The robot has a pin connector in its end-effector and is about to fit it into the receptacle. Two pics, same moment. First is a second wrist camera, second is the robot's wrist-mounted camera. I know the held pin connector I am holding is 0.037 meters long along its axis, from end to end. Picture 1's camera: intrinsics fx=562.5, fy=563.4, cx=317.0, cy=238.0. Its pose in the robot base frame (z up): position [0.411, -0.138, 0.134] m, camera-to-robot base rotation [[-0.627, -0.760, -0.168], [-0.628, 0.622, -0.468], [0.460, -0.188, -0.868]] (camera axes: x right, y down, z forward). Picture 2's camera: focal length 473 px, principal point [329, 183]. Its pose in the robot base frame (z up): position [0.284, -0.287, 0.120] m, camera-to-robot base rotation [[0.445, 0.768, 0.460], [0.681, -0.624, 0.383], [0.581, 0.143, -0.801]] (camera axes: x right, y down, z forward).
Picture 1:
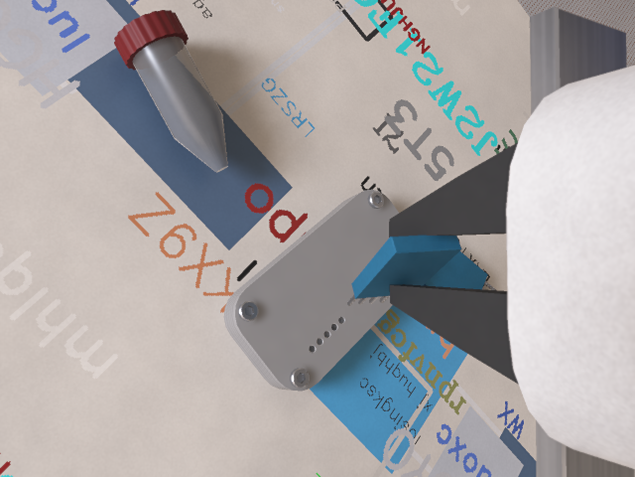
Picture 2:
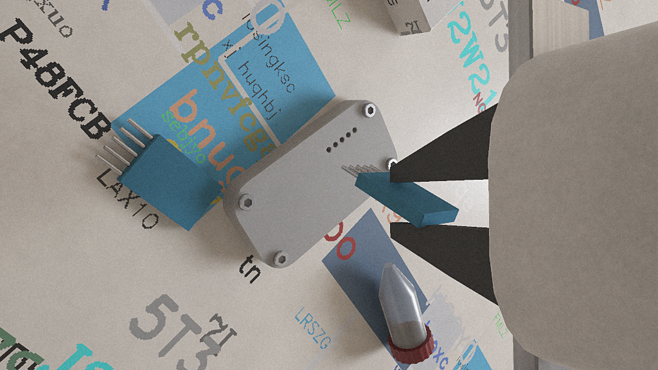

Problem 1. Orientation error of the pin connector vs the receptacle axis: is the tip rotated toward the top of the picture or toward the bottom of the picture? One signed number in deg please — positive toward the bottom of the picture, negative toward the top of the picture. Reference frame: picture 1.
18
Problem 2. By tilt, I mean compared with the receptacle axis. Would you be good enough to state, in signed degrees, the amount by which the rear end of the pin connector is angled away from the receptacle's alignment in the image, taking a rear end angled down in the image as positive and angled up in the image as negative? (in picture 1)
-18°
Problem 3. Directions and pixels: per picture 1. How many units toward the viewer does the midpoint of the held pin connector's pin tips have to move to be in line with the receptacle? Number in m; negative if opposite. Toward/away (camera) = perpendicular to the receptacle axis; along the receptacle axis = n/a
0.0063
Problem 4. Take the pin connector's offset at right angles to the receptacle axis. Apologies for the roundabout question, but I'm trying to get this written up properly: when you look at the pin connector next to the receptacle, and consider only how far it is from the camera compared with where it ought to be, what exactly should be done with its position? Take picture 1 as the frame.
Move it closer to the camera
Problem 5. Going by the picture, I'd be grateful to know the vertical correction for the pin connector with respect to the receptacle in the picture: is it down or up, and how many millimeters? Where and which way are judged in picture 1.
Down, 8.1 mm
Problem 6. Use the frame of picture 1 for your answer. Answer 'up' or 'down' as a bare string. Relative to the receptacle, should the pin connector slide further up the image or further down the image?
down
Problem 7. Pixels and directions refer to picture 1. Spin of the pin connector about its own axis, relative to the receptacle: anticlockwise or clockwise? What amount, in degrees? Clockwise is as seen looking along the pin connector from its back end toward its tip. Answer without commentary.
Clockwise, 35 deg
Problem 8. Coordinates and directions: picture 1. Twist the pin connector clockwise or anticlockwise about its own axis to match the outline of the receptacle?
Anticlockwise
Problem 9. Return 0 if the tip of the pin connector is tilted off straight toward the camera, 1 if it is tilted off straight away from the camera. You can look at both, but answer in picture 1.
1
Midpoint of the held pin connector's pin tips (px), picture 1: [371, 301]
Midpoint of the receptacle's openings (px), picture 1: [327, 334]
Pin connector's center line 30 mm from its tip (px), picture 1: [414, 255]
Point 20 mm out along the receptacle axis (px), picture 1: [360, 331]
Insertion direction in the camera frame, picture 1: [-0.46, 0.19, 0.87]
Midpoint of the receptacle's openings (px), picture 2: [342, 139]
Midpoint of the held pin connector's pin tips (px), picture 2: [357, 166]
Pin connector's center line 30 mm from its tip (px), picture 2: [422, 207]
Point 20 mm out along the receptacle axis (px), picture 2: [376, 143]
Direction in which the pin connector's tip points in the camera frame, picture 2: [-0.63, -0.44, 0.64]
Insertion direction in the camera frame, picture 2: [-0.58, -0.14, 0.80]
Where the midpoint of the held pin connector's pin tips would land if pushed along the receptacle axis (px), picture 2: [327, 161]
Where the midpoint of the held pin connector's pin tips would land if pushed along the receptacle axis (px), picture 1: [341, 306]
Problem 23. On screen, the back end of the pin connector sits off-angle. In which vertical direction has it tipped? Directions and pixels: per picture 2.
Down
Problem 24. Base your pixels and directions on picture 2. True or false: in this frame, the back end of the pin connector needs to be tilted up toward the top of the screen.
True
